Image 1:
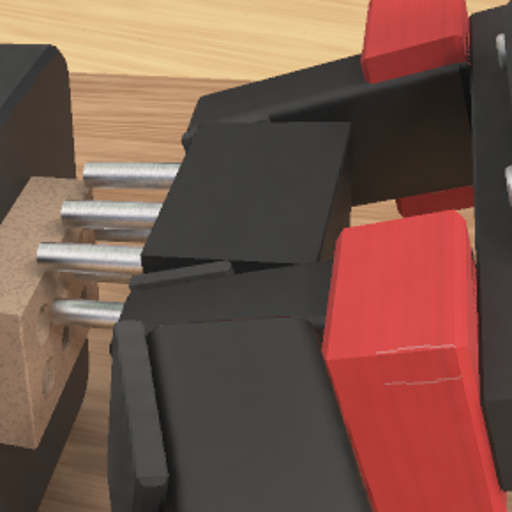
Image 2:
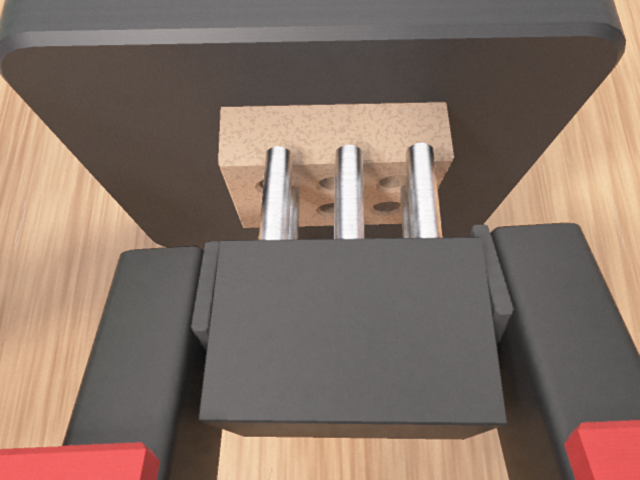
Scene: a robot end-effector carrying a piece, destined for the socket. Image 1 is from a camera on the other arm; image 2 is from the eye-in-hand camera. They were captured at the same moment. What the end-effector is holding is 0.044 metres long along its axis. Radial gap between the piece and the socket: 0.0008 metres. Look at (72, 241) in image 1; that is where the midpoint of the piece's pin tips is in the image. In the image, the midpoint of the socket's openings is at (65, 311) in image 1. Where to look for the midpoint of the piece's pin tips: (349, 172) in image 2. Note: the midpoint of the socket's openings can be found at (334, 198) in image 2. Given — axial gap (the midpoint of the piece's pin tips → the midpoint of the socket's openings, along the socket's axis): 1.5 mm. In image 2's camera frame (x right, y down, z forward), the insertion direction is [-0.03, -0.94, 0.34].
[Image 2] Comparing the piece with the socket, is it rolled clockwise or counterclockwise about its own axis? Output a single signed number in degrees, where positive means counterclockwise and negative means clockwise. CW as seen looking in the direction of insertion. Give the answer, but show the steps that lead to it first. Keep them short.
Across its leading end, its midline runs from (275, 174) to (425, 171)
Matched to the socket, that would run from (274, 171) to (424, 174)
So it's rolled about 4° counterclockwise
So: 4

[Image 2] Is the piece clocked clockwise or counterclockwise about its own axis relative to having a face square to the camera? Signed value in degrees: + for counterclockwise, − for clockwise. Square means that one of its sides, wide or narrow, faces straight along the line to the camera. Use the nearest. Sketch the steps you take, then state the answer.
Across its leading end, its midline runs from (275, 174) to (425, 171)
Square to the camera, that would run from (274, 173) to (424, 171)
So it's rolled about 1° counterclockwise
So: 1

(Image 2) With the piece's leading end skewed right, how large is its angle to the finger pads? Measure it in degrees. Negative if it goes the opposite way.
3

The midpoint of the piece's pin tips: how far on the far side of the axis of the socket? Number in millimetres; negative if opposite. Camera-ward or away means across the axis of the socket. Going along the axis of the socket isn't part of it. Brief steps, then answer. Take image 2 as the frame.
Image 2: leading end at (349, 172), socket at (334, 198)
Image 1: leading end at (72, 241), socket at (65, 311)
Let g be the gap along the axis, d the offset away from image 2's camera, and s the offset to the right in image 2
s ≈ 3.2 mm
In image 2 it looks -4.6 mm out along the axis: 0.91 g + 0.42 d - 0.01 s = -4.6
In image 1 it looks -12.4 mm across the axis (down is positive): 0.73 d - 0.68 s = -12.4
Solving: g = 1.4 mm, d = -14.0 mm
So: -14.0

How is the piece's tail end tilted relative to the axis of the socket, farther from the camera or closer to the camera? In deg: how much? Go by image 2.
6° closer
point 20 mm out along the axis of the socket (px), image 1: (173, 324)
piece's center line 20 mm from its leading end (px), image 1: (183, 246)
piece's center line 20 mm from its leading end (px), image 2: (350, 275)
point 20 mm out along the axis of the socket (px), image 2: (338, 291)
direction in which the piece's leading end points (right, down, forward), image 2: [0.02, -0.90, 0.43]
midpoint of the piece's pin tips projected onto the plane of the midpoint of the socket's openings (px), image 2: (348, 165)
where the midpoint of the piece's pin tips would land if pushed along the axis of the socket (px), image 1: (64, 240)
